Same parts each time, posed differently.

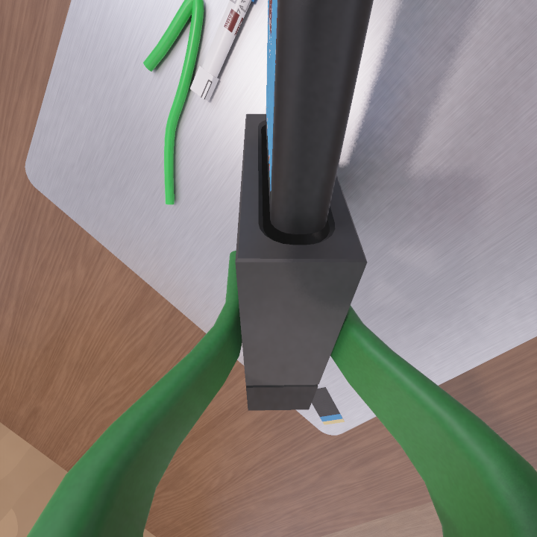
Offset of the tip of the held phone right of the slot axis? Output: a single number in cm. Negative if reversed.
+0.01
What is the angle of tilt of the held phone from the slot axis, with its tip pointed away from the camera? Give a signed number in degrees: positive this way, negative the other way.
-1
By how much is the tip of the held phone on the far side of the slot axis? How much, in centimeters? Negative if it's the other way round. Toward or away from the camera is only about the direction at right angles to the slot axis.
-0.09
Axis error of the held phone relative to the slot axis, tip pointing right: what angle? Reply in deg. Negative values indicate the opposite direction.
0
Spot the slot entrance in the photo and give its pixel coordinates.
(288, 164)
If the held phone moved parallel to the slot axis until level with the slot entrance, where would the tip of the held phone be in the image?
(289, 166)
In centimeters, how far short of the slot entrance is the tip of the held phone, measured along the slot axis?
0.04 cm

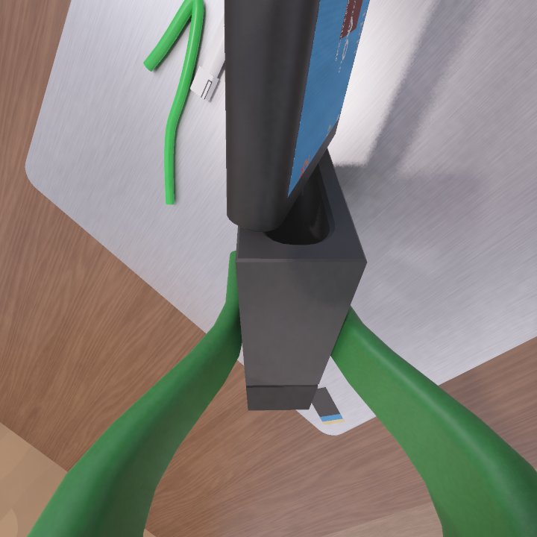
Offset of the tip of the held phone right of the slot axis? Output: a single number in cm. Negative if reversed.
+0.09
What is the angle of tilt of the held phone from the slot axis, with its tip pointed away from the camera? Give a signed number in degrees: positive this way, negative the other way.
-1
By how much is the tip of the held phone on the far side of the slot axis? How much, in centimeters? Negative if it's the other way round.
-0.27
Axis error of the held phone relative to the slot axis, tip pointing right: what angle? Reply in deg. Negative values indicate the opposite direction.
-4
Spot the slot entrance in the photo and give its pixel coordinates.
(288, 164)
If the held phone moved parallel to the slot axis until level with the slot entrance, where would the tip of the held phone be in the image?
(292, 170)
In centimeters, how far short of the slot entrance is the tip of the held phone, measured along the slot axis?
0.11 cm

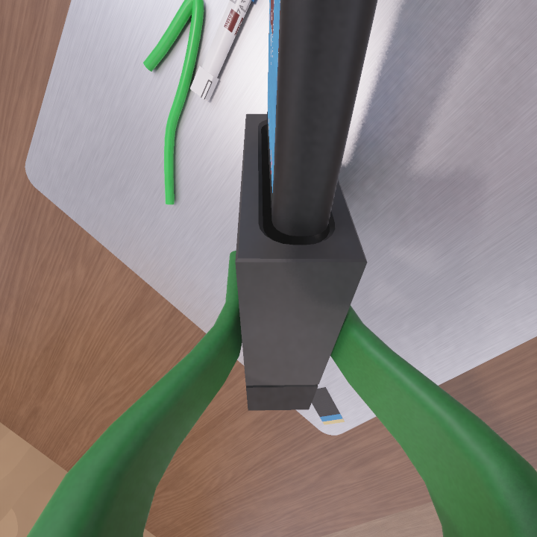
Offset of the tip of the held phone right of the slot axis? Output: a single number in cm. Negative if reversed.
+0.05
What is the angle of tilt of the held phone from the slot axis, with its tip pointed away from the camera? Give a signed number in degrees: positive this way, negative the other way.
0
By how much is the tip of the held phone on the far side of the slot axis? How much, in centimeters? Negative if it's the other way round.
-0.10
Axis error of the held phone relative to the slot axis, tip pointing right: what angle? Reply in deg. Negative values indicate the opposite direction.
0
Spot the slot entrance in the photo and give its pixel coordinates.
(288, 164)
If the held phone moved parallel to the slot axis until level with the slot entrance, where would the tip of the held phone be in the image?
(290, 166)
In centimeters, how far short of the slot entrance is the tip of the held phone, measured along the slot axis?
0.05 cm

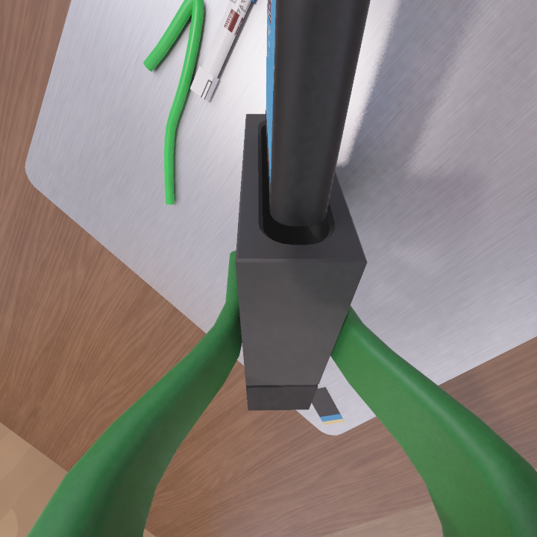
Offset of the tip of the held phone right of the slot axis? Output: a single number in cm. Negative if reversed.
0.00
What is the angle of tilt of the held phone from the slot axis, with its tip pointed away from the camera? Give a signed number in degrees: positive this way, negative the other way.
0
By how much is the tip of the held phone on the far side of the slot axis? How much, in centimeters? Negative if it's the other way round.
0.00
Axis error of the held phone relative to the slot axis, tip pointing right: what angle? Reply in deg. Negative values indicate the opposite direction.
0
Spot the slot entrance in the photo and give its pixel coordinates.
(288, 164)
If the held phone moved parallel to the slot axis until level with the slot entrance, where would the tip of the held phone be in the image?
(288, 164)
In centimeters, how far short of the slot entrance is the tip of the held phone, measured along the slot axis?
0.16 cm

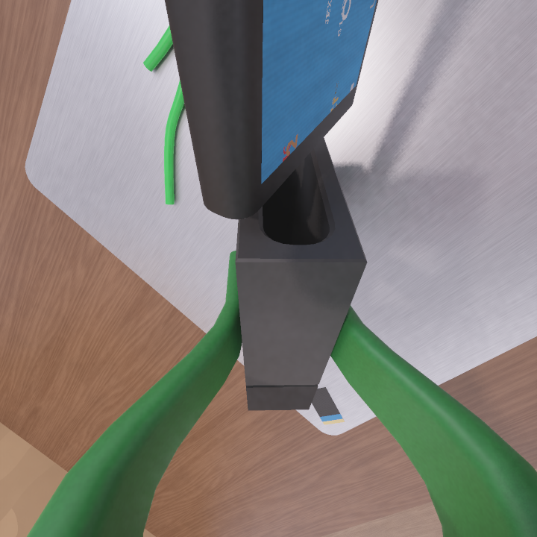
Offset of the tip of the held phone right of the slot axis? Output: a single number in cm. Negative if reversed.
+0.02
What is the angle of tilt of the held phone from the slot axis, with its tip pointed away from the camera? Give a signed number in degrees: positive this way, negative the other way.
+6
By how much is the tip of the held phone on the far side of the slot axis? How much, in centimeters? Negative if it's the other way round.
-0.41
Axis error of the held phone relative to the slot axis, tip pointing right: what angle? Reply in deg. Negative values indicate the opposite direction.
-1
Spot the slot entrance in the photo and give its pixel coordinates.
(288, 164)
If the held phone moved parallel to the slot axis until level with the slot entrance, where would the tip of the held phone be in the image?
(288, 174)
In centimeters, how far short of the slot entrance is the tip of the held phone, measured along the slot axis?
0.63 cm

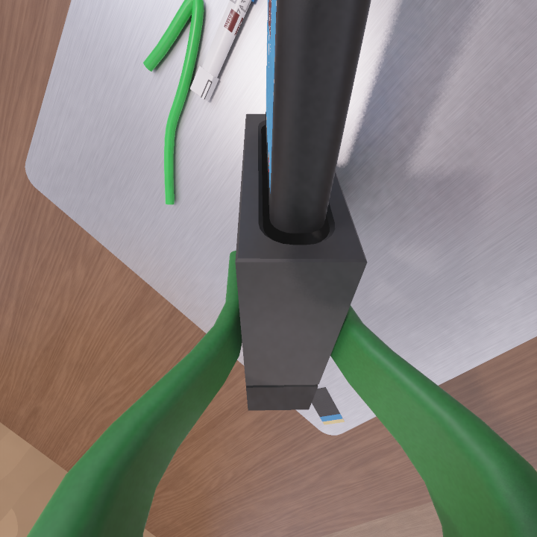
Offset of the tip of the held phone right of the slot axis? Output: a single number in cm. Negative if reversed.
0.00
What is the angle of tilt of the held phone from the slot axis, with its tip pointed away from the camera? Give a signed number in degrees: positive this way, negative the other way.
0
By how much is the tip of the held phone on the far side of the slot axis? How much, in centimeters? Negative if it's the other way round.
0.00
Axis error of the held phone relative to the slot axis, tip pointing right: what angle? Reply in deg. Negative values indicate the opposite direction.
0
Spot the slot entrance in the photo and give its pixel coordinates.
(288, 164)
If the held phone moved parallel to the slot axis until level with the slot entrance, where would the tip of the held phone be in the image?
(288, 164)
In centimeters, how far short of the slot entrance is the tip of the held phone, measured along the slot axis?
0.01 cm
